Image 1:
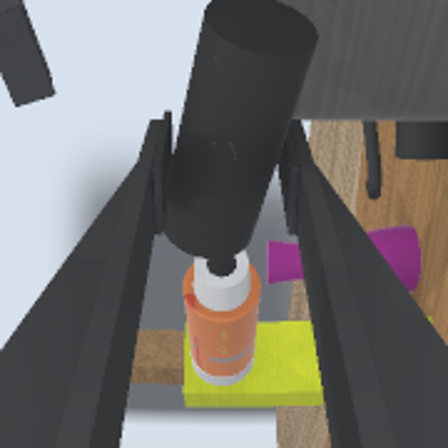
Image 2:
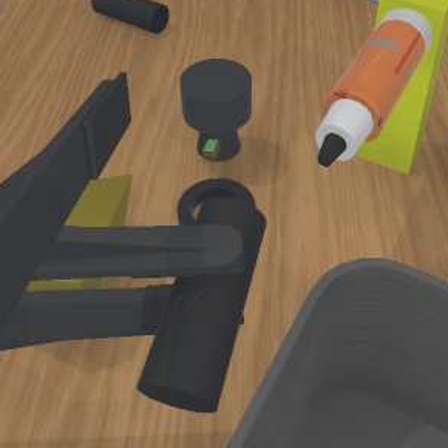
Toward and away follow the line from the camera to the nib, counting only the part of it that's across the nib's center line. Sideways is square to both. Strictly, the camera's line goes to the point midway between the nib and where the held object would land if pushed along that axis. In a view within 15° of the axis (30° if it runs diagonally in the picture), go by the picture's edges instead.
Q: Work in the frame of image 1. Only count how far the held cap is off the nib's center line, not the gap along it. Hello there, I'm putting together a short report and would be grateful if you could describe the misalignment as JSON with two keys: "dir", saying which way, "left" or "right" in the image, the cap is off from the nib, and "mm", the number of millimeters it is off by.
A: {"dir": "left", "mm": 2.9}
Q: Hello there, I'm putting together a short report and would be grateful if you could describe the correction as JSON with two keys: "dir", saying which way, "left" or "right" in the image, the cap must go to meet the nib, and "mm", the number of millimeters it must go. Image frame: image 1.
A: {"dir": "right", "mm": 2.9}
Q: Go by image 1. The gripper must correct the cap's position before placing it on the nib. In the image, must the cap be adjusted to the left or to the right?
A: To the right
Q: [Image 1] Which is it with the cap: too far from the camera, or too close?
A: Too close to the camera, 11.5 mm.
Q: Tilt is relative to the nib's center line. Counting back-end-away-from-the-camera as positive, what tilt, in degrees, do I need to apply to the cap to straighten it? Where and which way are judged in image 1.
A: -13.9 degrees
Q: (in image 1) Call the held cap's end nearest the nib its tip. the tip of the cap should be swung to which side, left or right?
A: right
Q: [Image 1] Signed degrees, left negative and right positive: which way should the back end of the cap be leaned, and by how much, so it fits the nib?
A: -12.3°
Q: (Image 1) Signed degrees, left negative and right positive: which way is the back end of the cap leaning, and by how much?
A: +12.3°
